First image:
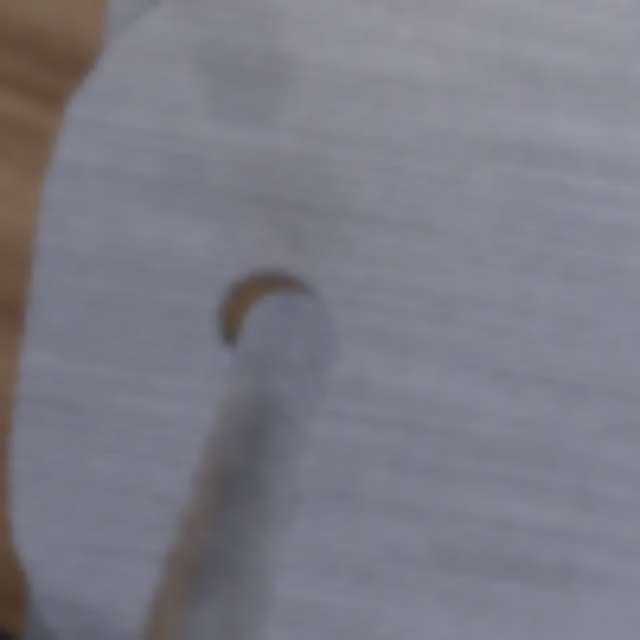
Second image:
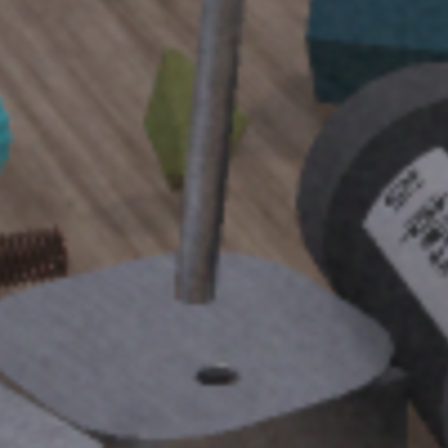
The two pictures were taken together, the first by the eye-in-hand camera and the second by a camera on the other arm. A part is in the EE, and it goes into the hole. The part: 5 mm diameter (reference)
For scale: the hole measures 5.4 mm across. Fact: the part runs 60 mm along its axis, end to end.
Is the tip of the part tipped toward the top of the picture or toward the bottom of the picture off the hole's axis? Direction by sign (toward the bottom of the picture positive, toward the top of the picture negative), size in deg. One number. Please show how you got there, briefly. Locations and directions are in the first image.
Tip at x=290, y=338
30 mm back along its center line: x=225, y=560
If it were straight, that would be at x=256, y=516
The difference has a component of 44.6 px toward the bottom of the picture
At about 21.79 px/mm, that's 44.6 / 21.79 = 2.0 mm
Its back end leans asin(2.0 / 30) = 4° that way, so its tip points toward the top of the picture
So: -4

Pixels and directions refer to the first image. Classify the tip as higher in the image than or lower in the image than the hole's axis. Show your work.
Tip at x=290, y=338, hole at x=271, y=327
Gap along the axis ≈ 11.0 mm
Pushed straight in, it lands at x=300, y=284
Its miss has a component of 42.9 px toward the top of the picture
Scale that way ≈ 18.29 px/mm
Offset = 42.9 / 18.29 = 2.3 mm
So: Higher
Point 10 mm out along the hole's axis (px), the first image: x=261, y=377
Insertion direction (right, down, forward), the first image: [-0.02, -0.38, 0.93]
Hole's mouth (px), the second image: x=217, y=374
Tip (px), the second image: x=194, y=296
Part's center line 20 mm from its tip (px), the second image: x=209, y=145
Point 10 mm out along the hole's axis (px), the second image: x=218, y=301
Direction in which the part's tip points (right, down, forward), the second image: [-0.17, 0.93, 0.33]
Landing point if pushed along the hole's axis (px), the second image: x=194, y=376
